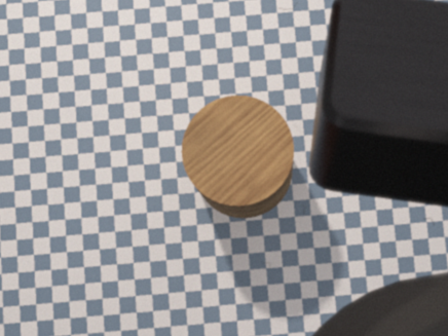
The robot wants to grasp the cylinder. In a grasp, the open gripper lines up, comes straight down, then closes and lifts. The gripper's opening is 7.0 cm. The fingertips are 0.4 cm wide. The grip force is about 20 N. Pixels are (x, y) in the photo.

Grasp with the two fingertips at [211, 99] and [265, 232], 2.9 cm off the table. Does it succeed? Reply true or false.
true
